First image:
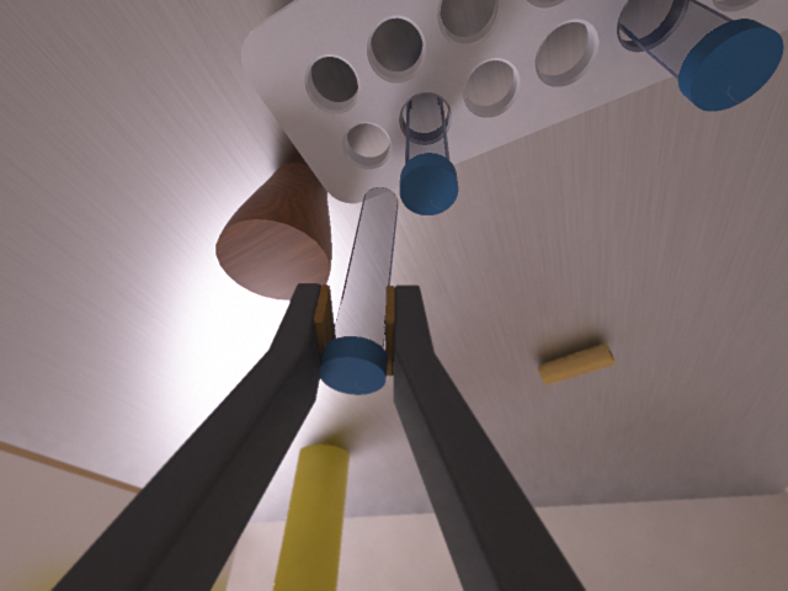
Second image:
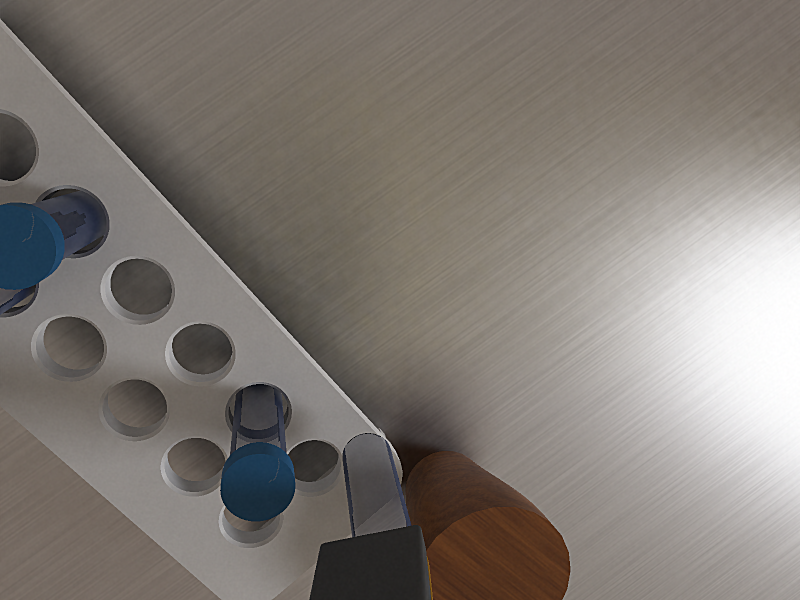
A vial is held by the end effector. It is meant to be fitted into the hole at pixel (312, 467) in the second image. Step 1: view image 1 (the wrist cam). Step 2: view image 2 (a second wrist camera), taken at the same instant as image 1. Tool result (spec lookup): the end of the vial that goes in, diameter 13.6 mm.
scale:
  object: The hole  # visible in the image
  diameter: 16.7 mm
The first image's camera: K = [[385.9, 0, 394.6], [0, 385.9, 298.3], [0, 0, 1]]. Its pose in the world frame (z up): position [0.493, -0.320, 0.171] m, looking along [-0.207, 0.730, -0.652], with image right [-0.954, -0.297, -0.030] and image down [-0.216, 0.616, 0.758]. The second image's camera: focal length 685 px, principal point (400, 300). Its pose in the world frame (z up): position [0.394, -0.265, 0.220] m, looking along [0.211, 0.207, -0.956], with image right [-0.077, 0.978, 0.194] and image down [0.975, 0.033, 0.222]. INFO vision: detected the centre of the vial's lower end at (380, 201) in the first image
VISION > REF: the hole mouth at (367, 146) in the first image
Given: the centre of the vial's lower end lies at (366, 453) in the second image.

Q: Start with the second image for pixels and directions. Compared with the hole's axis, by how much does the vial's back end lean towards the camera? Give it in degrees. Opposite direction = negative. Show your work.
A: If it were straight, the vial would be seen about 27° from end-on
It's seen about 29° from end-on
Its back end leans 29 - 27 = 2° away from the camera, so its leading end points towards the camera
Answer: -2
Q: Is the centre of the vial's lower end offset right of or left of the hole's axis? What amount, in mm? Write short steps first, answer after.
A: Leading end at (366, 453), hole at (312, 467)
Gap along the axis ≈ 11.8 mm
Pushed straight in, it lands at (360, 436)
Its miss has a component of 54.0 px right
Scale that way ≈ 3.46 px/mm
Offset = 54.0 / 3.46 = 15.6 mm
Answer: Right, 15.6 mm
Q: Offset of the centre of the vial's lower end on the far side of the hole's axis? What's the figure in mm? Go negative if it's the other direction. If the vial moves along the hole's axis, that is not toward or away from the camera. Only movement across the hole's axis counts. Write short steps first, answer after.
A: The second image: leading end at (366, 453), hole at (312, 467)
The first image: leading end at (380, 201), hole at (367, 146)
Let g be the gap along the axis, d the offset away from the second image's camera, and s the offset to the right in the second image
s ≈ 15.6 mm
In the second image it looks -0.9 mm out along the axis: 0.45 g + 0.89 d - 0.07 s = -0.9
In the first image it looks 8.4 mm across the axis (right is positive): -0.98 d + 0.17 s = 8.4
Solving: g = 12.0 mm, d = -5.9 mm
Answer: -5.9
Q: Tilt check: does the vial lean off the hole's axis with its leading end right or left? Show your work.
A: Leading end at (366, 453)
30 mm back along its center line: (378, 515)
If it were straight, that would be at (385, 509)
The difference has a component of 8.0 px left
At about 4.28 px/mm, that's 8.0 / 4.28 = 1.9 mm
Its back end leans asin(1.9 / 30) = 4° that way, so its leading end points right
Answer: Right
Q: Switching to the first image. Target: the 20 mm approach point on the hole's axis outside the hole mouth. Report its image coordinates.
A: (362, 176)
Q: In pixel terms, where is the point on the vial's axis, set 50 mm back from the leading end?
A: (365, 293)
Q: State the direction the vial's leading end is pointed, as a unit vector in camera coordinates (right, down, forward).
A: [0.06, -0.71, 0.70]
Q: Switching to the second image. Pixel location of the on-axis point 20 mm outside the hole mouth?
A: (318, 502)
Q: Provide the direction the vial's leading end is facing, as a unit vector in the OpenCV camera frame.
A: [-0.14, -0.27, 0.95]
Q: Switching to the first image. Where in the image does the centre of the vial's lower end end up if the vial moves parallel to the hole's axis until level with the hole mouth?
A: (382, 184)
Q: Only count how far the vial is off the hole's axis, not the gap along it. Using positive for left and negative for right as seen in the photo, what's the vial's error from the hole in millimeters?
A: -7.6 mm
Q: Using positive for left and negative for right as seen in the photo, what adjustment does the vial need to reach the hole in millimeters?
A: +7.6 mm
